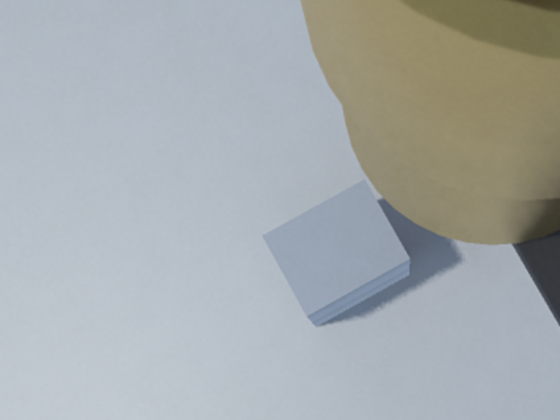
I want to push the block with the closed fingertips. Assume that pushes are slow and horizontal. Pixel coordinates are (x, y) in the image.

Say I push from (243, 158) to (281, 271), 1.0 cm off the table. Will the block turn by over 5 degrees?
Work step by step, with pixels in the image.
In the image, it goes mostly down.
The center of mass is at (339, 256).
The push's line passes left of the center of mass.
Pushing down, left of the center of mass, turns it counterclockwise.
Answer: Yes
